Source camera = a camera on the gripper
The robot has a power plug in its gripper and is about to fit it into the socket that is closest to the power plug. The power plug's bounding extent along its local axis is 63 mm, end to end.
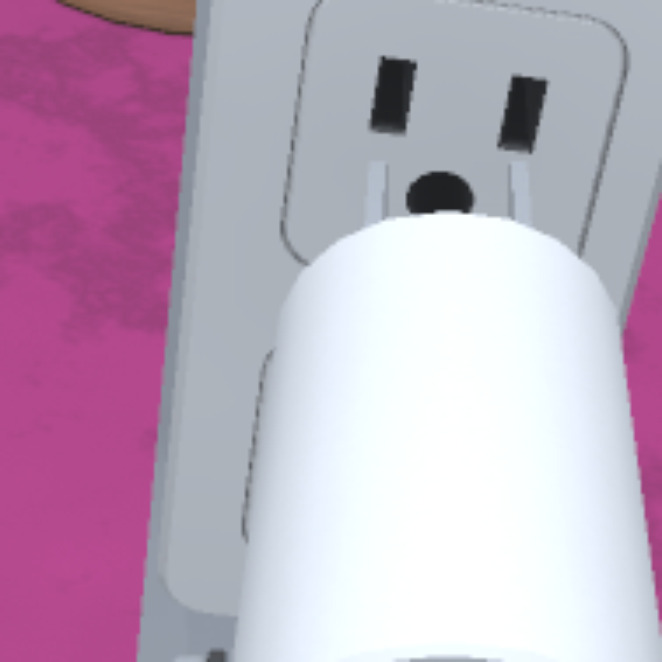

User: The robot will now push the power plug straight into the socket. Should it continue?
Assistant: Not yet. Turn the power plug 9° clockwise, as seen from its tail end. Shift the power plug 2 mm towards the camera. Then push it straight in.
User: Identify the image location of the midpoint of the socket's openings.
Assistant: [449, 150]
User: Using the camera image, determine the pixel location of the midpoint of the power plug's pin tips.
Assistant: [448, 234]
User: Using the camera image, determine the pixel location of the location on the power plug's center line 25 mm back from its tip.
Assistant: [448, 409]
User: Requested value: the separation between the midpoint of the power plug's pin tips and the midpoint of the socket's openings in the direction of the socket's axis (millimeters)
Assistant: 12
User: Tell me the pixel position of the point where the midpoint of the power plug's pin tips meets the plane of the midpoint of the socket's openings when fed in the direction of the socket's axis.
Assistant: [448, 164]
